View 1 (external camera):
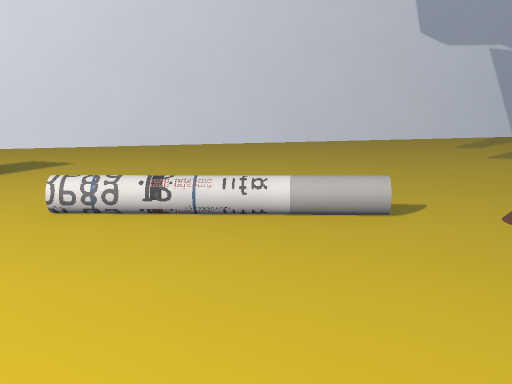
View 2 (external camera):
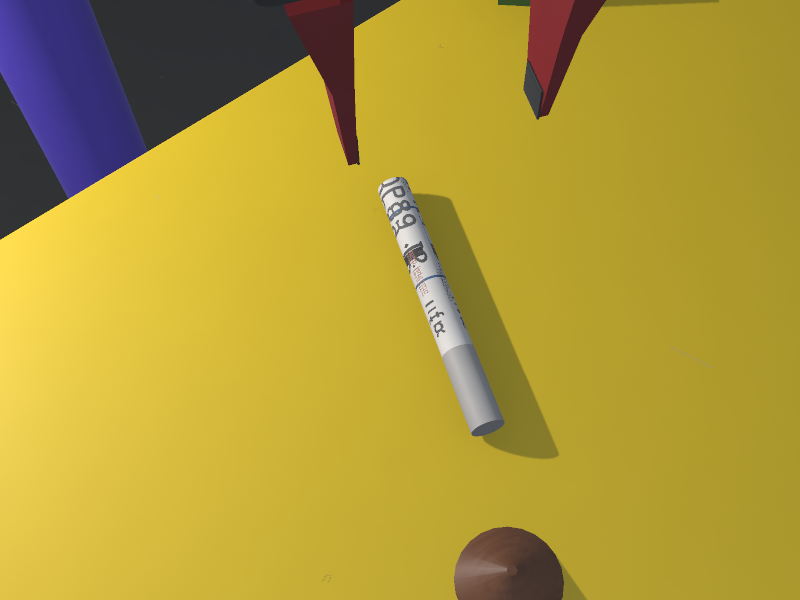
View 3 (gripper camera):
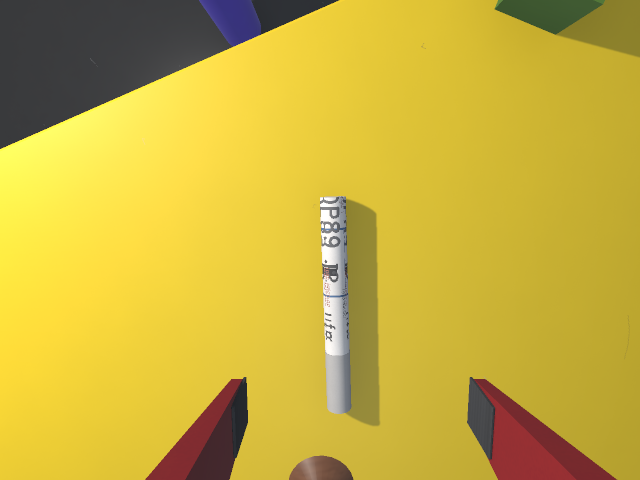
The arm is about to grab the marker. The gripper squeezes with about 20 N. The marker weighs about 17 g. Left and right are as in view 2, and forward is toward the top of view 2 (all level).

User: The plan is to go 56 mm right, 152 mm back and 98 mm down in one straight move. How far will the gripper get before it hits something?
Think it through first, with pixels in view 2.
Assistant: Path of the gripper's tip: (443, 126) to (585, 582)
Height above the table: 132 mm to 34 mm
Nothing is in the way.
Answer: All the way
